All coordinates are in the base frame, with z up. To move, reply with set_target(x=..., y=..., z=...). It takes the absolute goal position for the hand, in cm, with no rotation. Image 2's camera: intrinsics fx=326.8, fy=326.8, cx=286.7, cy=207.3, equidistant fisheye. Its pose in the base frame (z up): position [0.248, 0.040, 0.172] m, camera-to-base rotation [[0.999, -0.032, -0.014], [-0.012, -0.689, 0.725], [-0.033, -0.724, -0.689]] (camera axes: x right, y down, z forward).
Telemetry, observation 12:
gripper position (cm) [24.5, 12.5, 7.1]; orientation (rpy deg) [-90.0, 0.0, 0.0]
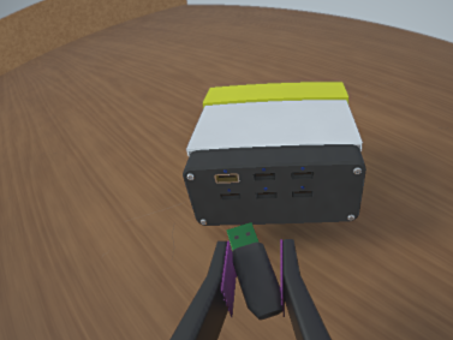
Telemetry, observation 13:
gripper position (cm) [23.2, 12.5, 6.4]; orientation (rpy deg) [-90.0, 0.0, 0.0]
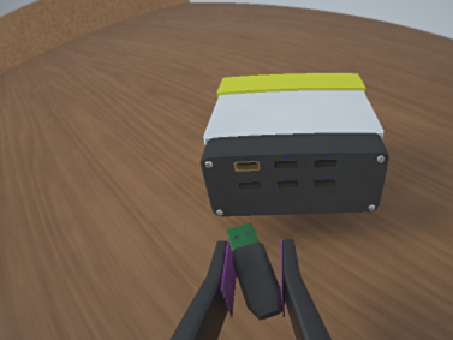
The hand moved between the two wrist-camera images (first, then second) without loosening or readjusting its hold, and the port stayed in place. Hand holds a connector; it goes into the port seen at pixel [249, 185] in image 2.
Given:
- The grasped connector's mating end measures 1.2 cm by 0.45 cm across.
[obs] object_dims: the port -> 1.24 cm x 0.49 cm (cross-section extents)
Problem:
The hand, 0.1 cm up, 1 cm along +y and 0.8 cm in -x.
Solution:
set_target(x=22.4, y=13.5, z=6.5)
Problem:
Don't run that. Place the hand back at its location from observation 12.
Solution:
set_target(x=24.5, y=12.5, z=7.1)
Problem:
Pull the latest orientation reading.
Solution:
[-90.0, 0.0, 0.0]
